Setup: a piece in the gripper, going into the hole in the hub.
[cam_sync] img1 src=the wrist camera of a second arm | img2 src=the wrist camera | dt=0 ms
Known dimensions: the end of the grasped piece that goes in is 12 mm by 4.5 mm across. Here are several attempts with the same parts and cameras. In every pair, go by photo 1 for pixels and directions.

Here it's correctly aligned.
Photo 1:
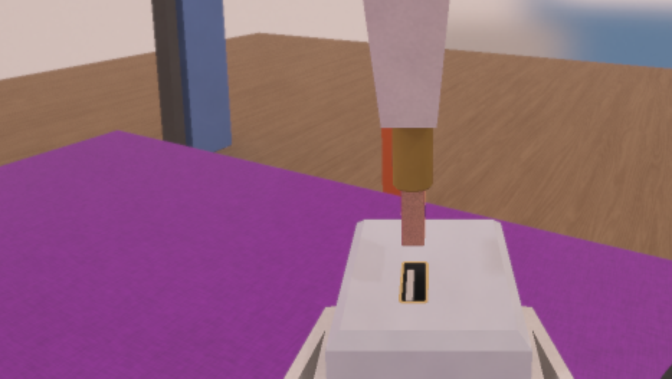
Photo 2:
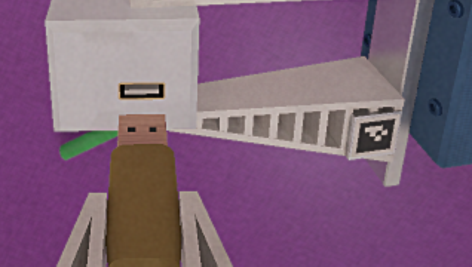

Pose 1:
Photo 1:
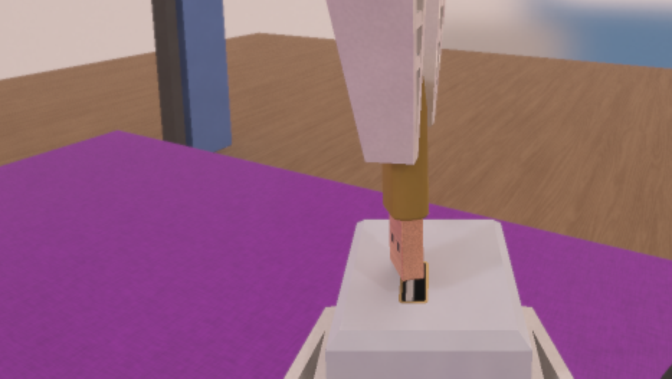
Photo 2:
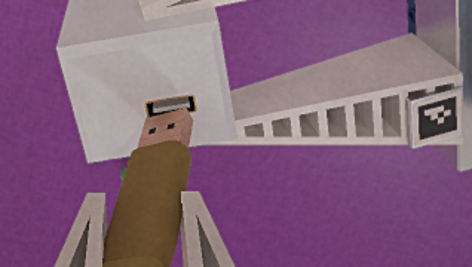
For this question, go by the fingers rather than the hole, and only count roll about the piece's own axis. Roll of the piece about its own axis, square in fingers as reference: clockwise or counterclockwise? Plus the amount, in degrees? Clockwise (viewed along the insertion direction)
counterclockwise, 27.2°

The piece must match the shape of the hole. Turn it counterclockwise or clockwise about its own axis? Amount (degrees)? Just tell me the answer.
clockwise, 16.6°

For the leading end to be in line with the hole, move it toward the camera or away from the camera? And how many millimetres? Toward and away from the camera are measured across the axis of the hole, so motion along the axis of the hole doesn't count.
toward, 0.9 mm
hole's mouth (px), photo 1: [414, 281]
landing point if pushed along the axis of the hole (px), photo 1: [406, 278]

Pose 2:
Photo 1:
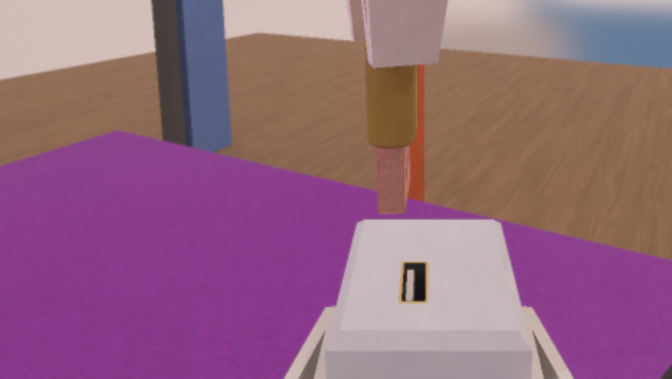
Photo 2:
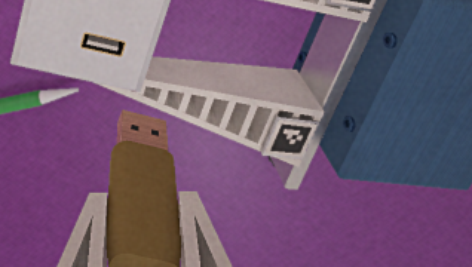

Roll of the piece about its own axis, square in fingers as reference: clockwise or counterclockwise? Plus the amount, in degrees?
clockwise, 18.1°

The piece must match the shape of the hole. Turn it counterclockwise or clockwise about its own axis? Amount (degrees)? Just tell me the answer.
counterclockwise, 2.1°

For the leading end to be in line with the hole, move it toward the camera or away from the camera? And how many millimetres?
away, 12.5 mm
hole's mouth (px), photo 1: [414, 281]
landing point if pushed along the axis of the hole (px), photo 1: [396, 326]

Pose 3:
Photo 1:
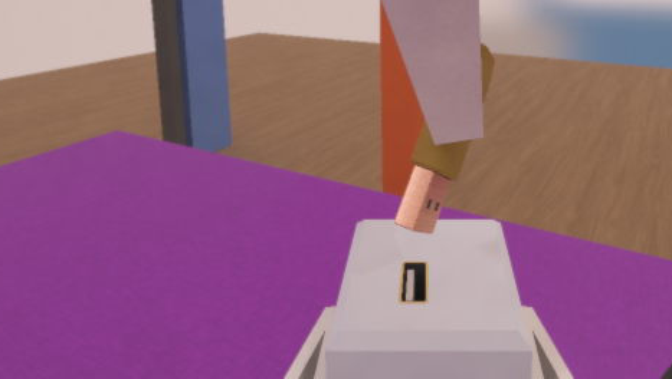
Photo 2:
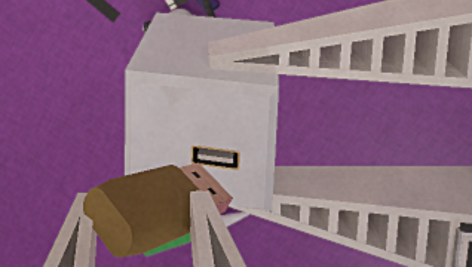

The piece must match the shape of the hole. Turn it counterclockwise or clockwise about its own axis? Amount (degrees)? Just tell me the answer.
counterclockwise, 24.9°

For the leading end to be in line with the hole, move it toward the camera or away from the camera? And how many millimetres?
0.0 mm
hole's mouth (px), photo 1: [414, 281]
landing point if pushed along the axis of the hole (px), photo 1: [414, 281]

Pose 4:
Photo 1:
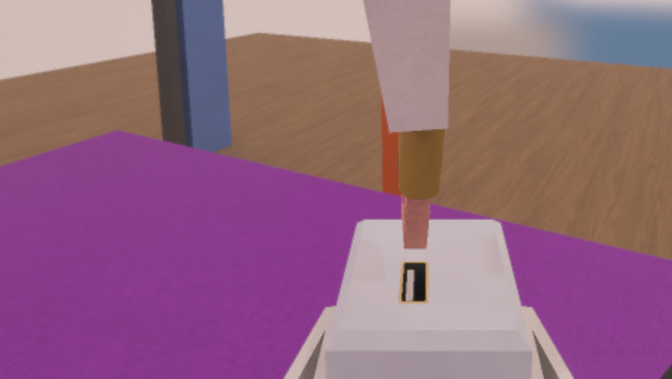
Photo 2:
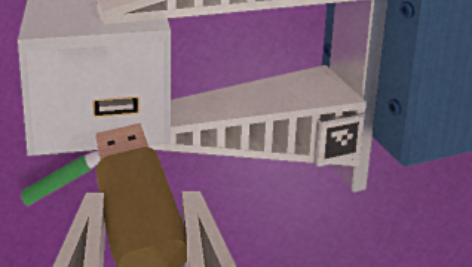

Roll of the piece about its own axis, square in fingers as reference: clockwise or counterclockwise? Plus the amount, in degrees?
counterclockwise, 6.3°

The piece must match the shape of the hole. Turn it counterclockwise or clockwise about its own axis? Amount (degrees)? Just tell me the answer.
clockwise, 5.5°

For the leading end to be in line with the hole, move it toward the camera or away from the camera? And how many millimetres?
0.0 mm
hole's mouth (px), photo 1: [414, 281]
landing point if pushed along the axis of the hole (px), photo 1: [413, 281]
